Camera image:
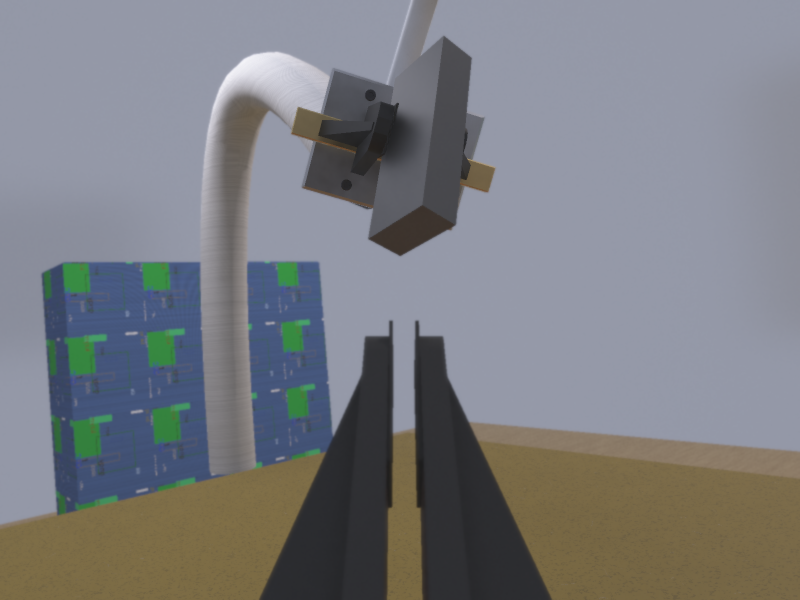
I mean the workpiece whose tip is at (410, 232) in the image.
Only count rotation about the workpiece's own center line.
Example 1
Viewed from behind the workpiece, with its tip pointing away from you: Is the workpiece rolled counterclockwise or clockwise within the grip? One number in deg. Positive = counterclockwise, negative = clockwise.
+24
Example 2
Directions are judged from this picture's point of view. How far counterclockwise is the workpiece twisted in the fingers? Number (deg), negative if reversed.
-24
